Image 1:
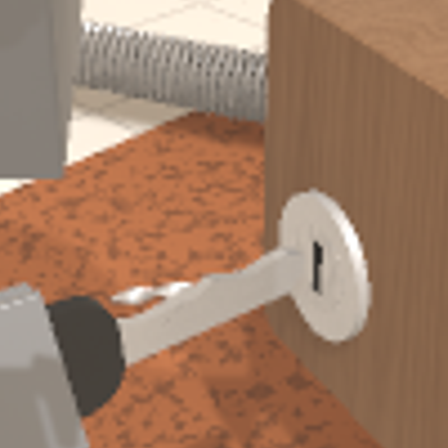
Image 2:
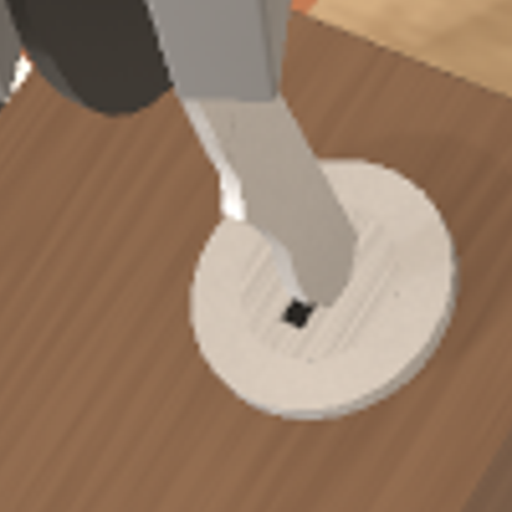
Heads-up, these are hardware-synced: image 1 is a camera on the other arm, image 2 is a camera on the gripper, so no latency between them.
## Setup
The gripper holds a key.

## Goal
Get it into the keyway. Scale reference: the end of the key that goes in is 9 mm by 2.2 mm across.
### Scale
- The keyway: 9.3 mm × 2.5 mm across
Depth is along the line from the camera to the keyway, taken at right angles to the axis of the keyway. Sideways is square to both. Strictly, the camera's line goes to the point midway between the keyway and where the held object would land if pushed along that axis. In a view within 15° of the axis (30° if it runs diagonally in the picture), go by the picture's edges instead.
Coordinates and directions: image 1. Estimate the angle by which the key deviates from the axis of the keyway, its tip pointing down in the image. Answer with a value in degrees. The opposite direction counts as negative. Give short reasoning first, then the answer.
Tip at [300, 259]
30 mm back along its center line: [136, 331]
If it were straight, that would be at [128, 308]
The difference has a component of 24.8 px down in the image
At about 6.63 px/mm, that's 24.8 / 6.63 = 3.7 mm
Its back end leans asin(3.7 / 30) = 7° that way, so its tip points up in the image
So: -7

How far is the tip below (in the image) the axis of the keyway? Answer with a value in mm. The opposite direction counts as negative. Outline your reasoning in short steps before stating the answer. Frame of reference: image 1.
Tip at [300, 259], keyway at [317, 268]
Gap along the axis ≈ 1.7 mm
Pushed straight in, it lands at [309, 257]
Its miss has a component of 12.7 px up in the image
Scale that way ≈ 6.24 px/mm
Offset = 12.7 / 6.24 = 2.0 mm
So: -2.0

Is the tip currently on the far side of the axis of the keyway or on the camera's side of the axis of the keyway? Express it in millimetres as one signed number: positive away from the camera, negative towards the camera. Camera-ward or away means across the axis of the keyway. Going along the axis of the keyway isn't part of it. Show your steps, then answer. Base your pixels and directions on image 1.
Image 1: tip at [300, 259], keyway at [317, 268]
Image 2: tip at [330, 290], keyway at [318, 281]
Let g be the gap along the axis, d the offset away from image 1's camera, and s the offset downward in image 1
s ≈ -2.0 mm
In image 1 it looks 2.2 mm out along the axis: 0.89 g + 0.45 d = 2.2
In image 2 it looks 0.3 mm across the axis (right is positive): 0.86 d + 0.51 s = 0.3
Solving: g = 1.7 mm, d = 1.5 mm
So: 1.5

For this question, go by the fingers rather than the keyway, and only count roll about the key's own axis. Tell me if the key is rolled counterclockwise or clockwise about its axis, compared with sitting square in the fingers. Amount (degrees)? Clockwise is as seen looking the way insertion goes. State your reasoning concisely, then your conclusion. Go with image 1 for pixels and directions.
Across its tip, its midline runs from [299, 252] to [300, 266]
Square in the fingers, that would run from [297, 251] to [303, 267]
So it's rolled about 32° clockwise
So: 32° clockwise

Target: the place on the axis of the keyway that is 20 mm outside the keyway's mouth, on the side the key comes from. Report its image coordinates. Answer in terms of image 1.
[205, 300]

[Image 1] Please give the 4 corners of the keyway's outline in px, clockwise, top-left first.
[314, 239], [322, 247], [320, 296], [312, 288]

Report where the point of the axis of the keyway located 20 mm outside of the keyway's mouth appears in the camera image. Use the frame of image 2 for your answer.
[236, 172]

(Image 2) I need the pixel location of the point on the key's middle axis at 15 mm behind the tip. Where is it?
[270, 191]

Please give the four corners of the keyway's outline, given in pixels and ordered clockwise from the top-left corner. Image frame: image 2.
[335, 233], [357, 243], [301, 330], [279, 319]

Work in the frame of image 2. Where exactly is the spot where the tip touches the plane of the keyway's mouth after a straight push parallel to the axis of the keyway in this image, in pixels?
[336, 299]
